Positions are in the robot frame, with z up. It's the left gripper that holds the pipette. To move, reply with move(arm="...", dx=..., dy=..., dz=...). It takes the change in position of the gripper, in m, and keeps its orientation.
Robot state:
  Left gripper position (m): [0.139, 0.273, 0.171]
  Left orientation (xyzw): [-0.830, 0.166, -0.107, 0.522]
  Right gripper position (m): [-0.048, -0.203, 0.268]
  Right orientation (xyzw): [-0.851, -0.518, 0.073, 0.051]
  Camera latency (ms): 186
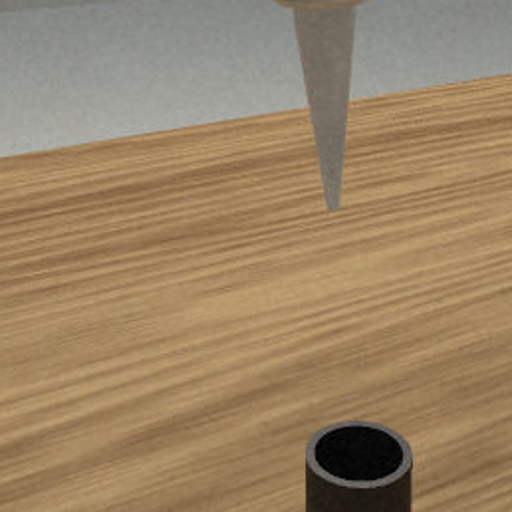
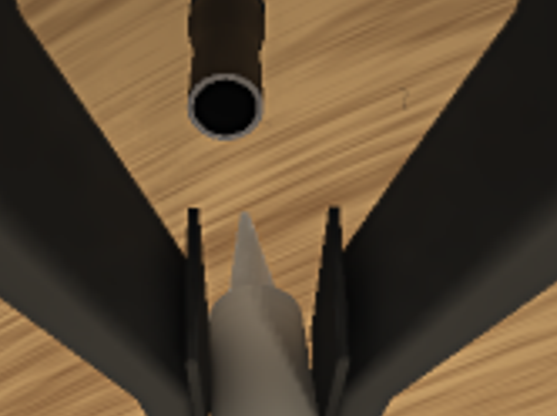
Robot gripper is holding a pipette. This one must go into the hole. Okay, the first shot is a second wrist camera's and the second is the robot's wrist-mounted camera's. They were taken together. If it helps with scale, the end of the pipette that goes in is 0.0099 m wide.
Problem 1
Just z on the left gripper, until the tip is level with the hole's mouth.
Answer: move(arm="left", dx=0.000, dy=0.000, dz=-0.040)
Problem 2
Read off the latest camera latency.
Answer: 186 ms
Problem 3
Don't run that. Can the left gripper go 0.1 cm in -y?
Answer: move(arm="left", dx=0.000, dy=-0.001, dz=0.000)
